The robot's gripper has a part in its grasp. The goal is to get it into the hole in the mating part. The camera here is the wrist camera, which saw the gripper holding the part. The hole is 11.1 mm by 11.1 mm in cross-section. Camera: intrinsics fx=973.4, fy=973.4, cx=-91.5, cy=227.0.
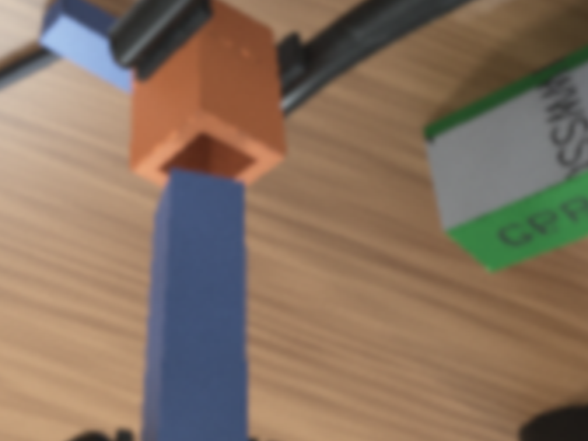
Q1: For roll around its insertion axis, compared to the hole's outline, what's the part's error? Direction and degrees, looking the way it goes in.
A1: Counterclockwise 25°
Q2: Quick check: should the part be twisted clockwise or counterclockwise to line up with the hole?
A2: clockwise
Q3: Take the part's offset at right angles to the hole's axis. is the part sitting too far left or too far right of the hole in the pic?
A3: too far left
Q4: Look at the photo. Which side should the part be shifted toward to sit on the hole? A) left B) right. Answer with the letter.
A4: B
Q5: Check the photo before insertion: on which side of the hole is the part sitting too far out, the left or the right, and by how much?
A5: The left, 1.5 mm
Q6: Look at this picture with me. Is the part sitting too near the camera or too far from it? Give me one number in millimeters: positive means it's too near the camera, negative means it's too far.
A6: +2.4 mm
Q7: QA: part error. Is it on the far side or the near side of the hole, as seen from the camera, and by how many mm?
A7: Near side, 2.4 mm
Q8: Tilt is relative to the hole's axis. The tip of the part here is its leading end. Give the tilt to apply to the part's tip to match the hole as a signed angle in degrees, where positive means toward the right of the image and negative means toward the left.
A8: -2°
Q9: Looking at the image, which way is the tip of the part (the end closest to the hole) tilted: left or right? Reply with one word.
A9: right
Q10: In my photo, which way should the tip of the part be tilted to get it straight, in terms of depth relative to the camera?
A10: Toward the camera
